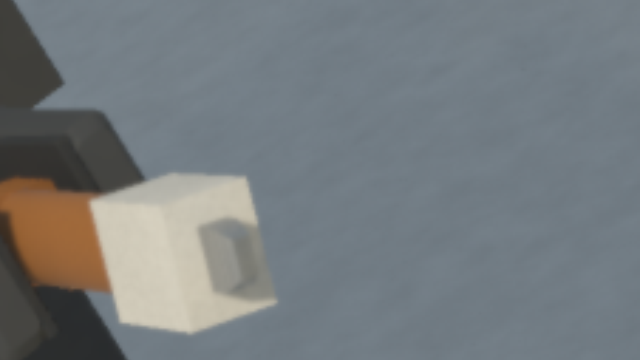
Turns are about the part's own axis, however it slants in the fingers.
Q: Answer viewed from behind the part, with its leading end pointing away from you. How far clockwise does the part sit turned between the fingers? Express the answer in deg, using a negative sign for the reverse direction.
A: -18

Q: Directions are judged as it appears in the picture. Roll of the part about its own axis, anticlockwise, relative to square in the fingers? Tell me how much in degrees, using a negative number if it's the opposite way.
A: -18

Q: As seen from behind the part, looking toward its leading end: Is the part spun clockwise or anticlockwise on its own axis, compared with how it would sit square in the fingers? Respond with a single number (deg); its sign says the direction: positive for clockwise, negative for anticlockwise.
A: -18
